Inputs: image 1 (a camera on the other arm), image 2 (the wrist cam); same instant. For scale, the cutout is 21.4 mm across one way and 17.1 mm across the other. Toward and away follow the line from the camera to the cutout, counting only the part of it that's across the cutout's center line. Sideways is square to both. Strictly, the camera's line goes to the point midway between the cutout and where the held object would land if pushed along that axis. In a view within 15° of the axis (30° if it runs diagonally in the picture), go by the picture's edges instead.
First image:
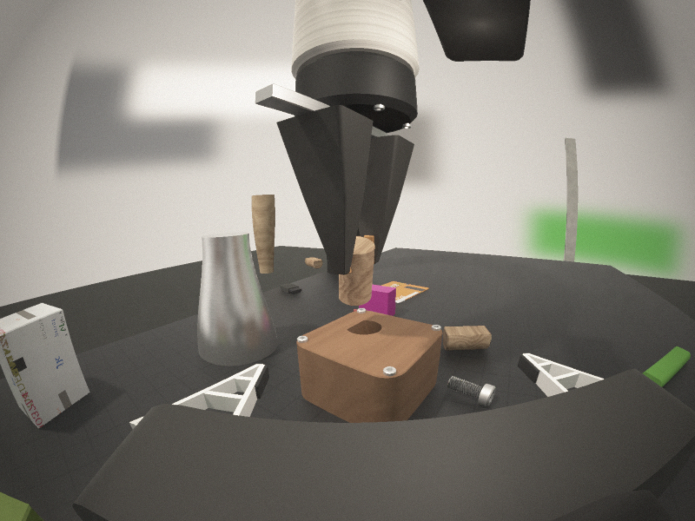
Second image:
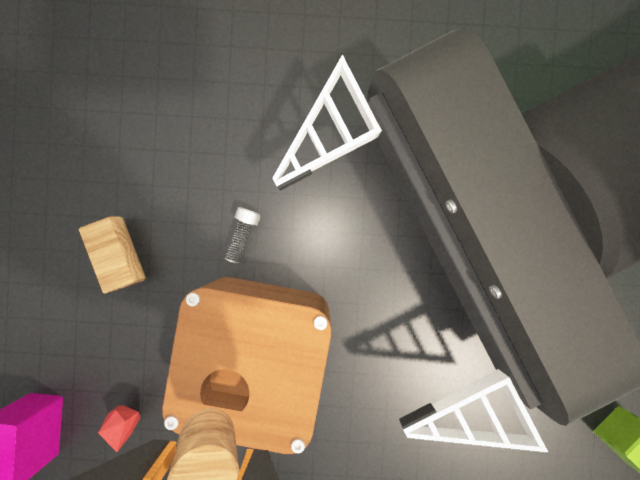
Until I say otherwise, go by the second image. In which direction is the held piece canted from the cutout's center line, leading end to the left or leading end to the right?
left

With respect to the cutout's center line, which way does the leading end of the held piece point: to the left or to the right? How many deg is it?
10 deg left

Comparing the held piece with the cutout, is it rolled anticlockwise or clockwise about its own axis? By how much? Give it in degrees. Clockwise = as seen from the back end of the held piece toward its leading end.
5 deg anticlockwise

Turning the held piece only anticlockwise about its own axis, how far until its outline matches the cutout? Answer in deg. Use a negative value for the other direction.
-5

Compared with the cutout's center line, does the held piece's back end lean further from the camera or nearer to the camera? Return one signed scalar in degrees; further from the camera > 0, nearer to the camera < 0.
-18

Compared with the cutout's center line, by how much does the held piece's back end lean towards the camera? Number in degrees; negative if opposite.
18

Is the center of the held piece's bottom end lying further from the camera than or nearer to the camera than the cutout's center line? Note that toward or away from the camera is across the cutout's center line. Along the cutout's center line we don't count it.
further

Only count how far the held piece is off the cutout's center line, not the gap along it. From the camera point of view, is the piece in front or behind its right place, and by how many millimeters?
Behind, 6.5 mm

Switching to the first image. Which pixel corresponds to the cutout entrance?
(364, 327)

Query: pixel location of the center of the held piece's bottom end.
(354, 295)

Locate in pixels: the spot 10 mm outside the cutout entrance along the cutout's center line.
(364, 311)

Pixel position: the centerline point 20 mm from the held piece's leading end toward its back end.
(355, 267)

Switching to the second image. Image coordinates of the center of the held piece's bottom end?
(207, 435)

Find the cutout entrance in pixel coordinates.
(224, 393)

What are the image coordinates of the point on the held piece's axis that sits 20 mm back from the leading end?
(205, 460)

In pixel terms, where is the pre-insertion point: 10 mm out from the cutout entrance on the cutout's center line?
(217, 405)

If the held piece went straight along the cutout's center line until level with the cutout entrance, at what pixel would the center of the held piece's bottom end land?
(222, 409)

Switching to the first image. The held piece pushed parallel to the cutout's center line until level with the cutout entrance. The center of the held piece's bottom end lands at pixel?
(354, 324)

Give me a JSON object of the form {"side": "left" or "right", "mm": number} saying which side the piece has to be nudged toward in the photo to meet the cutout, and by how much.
{"side": "right", "mm": 5.7}

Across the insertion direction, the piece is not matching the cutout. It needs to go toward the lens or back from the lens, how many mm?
Toward the lens, 4.0 mm.

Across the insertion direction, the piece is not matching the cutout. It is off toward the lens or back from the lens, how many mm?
Back from the lens, 4.0 mm.
